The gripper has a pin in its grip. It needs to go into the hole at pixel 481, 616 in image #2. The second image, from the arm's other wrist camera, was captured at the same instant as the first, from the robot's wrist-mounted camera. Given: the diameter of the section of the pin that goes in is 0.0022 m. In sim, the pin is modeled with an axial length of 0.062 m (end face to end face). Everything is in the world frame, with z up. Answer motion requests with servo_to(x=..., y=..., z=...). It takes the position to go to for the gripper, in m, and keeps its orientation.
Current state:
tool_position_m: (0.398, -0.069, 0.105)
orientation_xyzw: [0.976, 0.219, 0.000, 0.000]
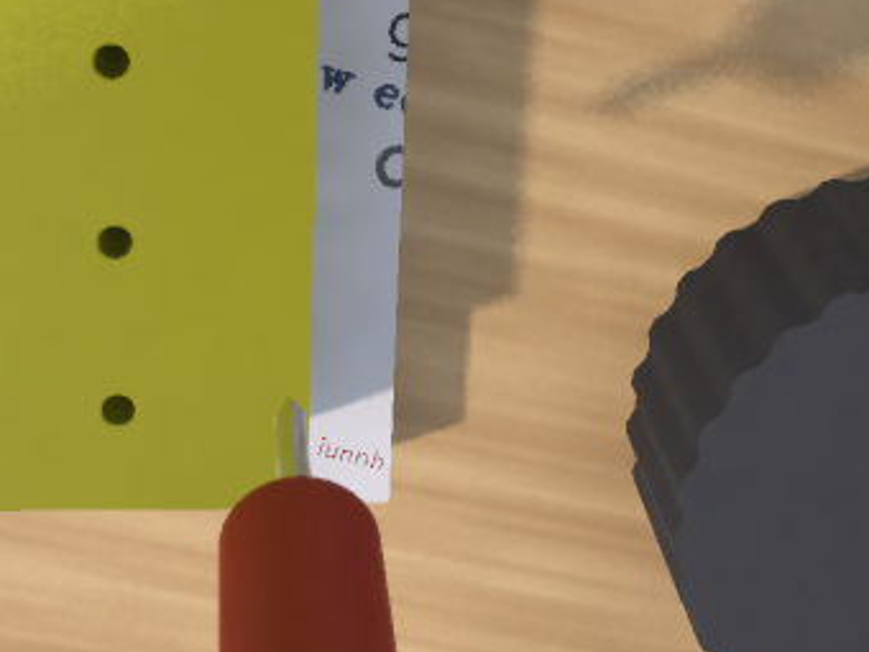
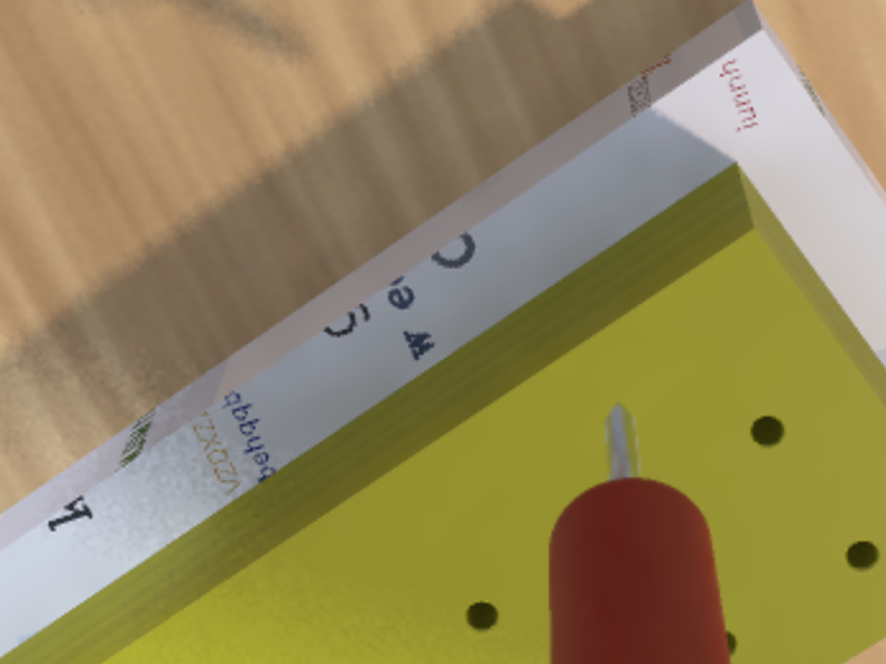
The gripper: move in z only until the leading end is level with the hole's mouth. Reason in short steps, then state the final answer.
Now at (0.398, -0.069, 0.105)
Move by (0.000, 0.000, -0.009)
x: 0.398 + 0.000 = 0.398
y: -0.069 + 0.000 = -0.069
z: 0.105 - 0.009 = 0.096
Answer: servo_to(x=0.398, y=-0.069, z=0.096)
